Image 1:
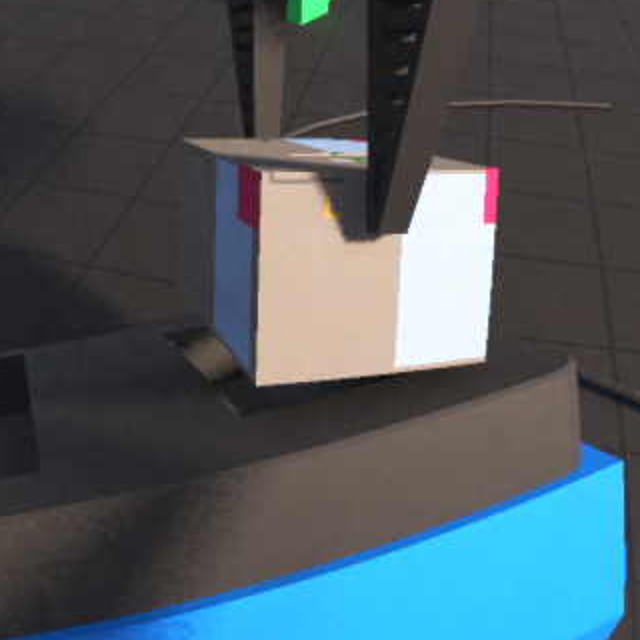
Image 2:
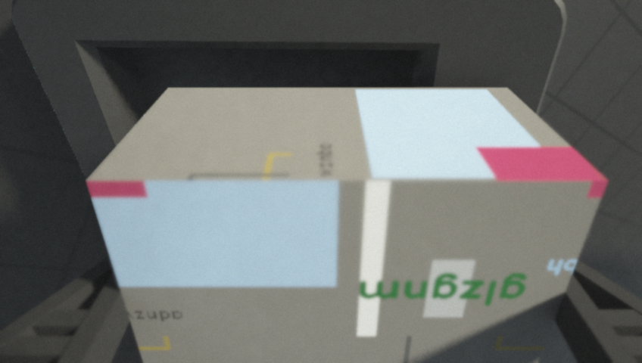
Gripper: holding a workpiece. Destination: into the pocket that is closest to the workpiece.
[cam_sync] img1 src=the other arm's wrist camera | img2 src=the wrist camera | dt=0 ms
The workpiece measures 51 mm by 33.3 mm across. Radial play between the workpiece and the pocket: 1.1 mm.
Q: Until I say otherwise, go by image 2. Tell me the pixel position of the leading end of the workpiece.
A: (335, 182)
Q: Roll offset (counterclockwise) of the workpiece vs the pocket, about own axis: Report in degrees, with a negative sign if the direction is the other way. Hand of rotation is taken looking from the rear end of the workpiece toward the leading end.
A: -1
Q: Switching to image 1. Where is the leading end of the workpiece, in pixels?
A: (311, 322)
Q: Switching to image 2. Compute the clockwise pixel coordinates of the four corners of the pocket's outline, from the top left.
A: (90, 52), (424, 55), (403, 222), (150, 211)
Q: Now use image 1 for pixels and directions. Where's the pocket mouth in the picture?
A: (300, 344)
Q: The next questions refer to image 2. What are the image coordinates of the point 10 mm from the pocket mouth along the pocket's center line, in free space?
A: (253, 181)
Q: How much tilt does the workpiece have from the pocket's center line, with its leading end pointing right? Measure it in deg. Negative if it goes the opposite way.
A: -3
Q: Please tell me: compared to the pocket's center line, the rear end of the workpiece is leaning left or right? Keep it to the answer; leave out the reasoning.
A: Right
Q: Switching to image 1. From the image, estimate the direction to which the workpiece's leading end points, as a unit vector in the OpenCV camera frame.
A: [-0.03, 1.00, 0.04]
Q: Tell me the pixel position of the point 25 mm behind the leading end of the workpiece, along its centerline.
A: (317, 167)
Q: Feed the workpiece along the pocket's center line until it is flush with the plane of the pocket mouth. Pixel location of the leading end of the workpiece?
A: (317, 364)
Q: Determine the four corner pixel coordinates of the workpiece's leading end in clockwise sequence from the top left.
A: (178, 287), (348, 280), (484, 361), (256, 385)
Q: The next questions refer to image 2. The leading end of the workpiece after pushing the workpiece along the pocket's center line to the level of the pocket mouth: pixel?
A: (338, 157)
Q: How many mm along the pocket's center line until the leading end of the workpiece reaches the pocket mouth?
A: 7 mm
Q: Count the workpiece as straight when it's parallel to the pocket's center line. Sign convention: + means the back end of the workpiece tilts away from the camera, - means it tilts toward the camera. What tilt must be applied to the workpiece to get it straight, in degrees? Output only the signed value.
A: +10
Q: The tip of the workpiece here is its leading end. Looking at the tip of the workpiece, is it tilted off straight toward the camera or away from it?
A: Away
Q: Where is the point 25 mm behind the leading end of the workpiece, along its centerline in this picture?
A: (341, 288)
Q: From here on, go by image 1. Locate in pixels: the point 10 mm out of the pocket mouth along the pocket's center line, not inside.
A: (292, 290)
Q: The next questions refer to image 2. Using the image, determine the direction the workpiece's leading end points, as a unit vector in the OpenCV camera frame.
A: [0.00, -0.51, 0.86]
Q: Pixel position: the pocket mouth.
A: (264, 146)
